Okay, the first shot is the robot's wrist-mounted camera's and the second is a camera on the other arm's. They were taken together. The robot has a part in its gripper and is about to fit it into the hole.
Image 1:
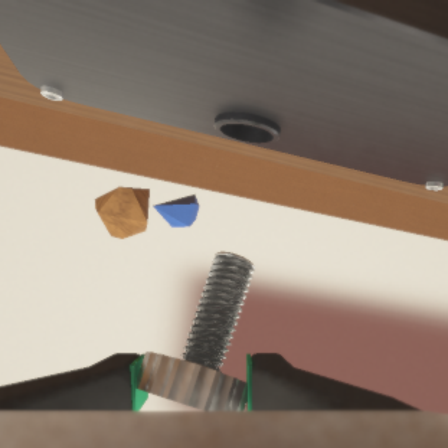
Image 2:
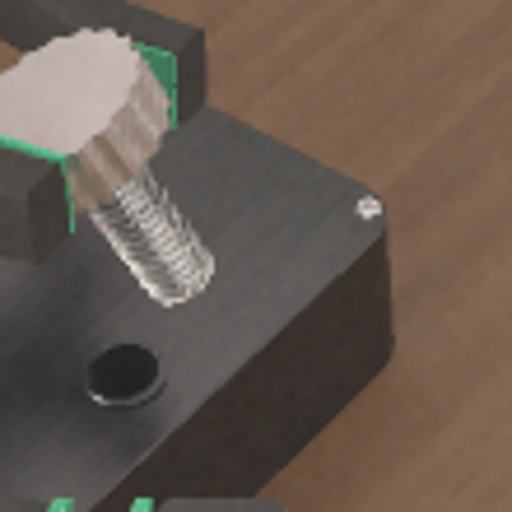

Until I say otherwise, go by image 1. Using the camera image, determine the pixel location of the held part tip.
[235, 260]
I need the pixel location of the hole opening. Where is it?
[246, 133]
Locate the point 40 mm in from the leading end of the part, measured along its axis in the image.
[188, 402]
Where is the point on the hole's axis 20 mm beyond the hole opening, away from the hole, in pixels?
[232, 224]
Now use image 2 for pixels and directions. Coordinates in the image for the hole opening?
[124, 370]
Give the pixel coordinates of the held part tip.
[182, 278]
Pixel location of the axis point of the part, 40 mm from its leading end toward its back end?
[53, 103]
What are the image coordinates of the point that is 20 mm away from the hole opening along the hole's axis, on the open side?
[105, 292]
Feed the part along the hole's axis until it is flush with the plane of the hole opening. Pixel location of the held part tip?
[204, 390]
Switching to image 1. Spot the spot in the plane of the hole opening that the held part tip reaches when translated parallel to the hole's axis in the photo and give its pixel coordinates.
[252, 152]
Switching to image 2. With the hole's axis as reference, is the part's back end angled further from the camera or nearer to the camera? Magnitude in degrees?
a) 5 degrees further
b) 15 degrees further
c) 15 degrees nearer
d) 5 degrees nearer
a
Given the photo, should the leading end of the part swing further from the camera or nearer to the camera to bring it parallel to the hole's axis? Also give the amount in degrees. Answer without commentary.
Further, 5 degrees
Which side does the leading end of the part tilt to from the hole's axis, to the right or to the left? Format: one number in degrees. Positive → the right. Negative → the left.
20
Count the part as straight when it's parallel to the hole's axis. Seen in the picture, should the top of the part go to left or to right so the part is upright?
right
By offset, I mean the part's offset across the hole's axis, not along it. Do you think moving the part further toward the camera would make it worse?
Yes
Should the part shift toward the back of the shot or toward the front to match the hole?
Toward the back
